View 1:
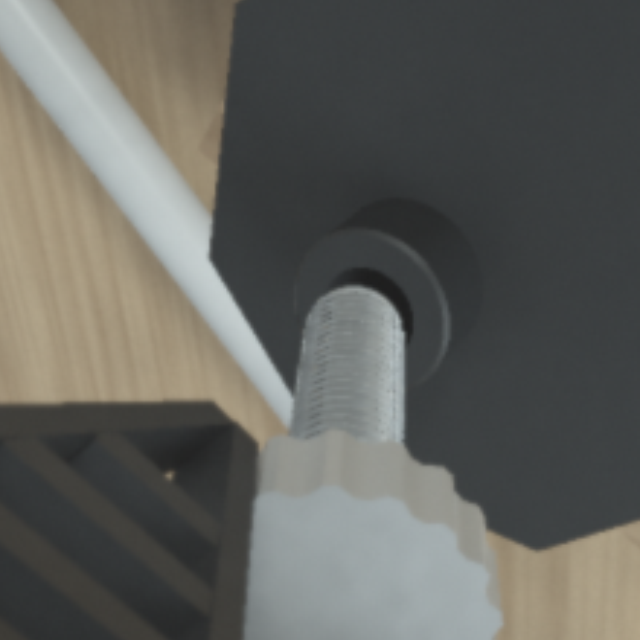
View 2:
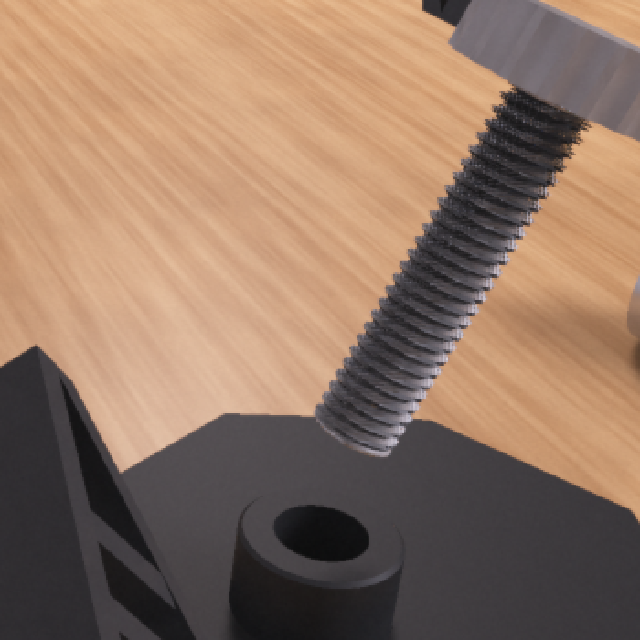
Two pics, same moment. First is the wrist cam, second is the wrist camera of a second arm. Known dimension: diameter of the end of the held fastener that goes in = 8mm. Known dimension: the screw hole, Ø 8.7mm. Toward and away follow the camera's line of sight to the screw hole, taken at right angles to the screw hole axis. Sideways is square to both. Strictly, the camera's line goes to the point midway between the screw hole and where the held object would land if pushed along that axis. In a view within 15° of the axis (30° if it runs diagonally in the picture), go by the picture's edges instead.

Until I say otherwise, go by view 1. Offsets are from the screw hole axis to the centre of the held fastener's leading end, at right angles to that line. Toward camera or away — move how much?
4 mm away from the camera.
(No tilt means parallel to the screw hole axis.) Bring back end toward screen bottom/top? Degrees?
Toward screen top, 16°
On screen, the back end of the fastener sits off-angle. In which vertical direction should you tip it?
Up
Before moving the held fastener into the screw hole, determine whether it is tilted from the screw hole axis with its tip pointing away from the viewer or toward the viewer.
away
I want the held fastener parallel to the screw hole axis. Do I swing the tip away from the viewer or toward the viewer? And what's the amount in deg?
16 deg toward
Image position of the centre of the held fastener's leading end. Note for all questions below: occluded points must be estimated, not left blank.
(354, 331)
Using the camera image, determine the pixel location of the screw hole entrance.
(368, 315)
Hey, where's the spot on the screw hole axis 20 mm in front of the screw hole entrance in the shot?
(260, 413)
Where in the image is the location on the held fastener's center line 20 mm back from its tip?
(344, 453)
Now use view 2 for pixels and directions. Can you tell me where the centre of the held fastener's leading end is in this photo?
(350, 433)
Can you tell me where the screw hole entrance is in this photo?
(321, 532)
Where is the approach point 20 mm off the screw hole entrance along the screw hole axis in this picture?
(351, 343)
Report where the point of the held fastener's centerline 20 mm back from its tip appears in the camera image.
(464, 244)
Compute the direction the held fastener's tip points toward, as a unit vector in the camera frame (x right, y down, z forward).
[-0.39, 0.85, 0.36]
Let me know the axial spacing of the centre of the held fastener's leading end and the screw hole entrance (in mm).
9
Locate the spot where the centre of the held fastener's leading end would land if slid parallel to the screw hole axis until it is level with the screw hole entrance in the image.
(337, 513)
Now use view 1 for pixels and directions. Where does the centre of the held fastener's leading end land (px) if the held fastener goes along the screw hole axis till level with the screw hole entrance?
(397, 292)
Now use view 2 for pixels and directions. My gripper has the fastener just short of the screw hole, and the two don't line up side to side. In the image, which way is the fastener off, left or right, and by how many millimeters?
Right, 1 mm
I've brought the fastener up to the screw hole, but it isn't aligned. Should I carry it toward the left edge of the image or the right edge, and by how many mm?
The left edge, 1 mm
